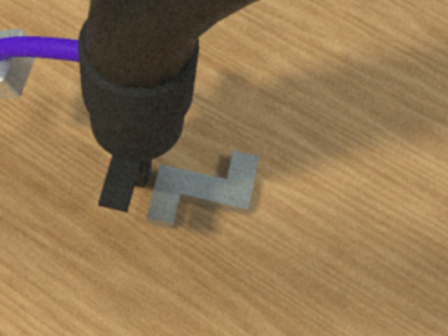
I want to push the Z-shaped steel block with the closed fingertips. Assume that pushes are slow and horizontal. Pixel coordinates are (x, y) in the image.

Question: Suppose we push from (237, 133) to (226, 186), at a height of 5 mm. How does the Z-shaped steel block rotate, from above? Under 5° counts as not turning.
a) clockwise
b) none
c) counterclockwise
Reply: a
